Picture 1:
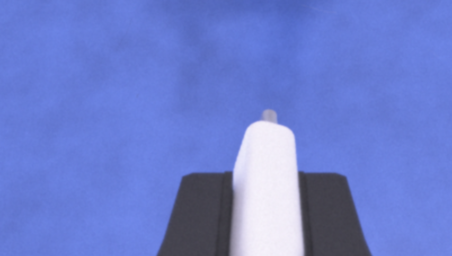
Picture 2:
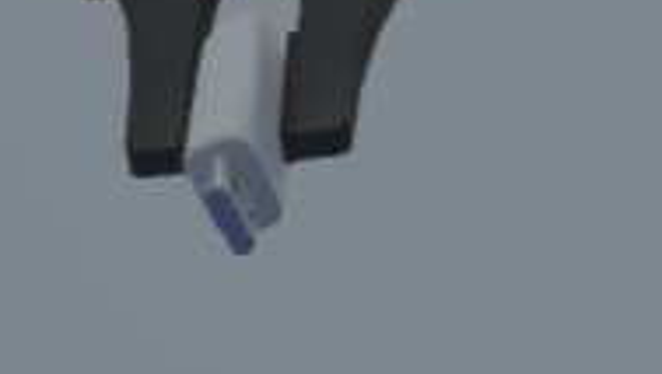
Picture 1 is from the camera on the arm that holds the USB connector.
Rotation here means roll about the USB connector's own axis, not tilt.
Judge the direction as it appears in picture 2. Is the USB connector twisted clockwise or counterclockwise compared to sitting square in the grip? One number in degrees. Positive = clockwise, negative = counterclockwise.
-17
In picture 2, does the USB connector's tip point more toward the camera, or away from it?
Toward
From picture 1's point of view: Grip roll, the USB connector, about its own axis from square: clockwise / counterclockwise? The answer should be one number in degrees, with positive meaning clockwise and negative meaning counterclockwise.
17
